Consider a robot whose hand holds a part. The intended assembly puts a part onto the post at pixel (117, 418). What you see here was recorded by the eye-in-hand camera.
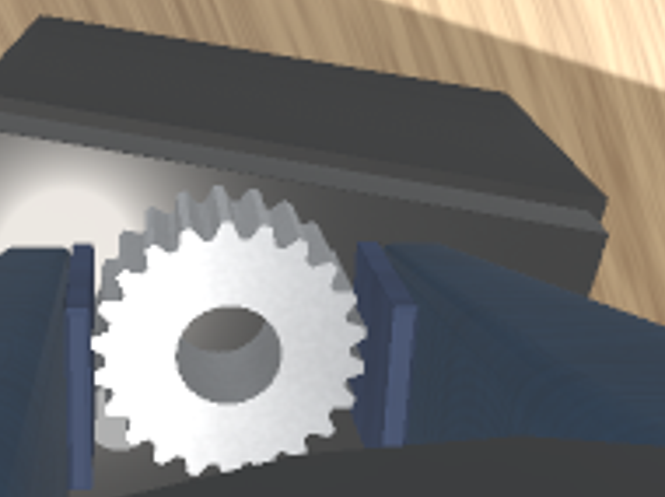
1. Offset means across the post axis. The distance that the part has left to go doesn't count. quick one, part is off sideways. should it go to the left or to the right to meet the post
to the left
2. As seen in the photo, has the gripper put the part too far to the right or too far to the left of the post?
It has put it too far to the right.
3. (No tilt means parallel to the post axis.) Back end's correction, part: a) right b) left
b
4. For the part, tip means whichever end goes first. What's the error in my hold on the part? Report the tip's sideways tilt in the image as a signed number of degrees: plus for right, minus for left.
-4°
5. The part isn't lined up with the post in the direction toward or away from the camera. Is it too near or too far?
Too near
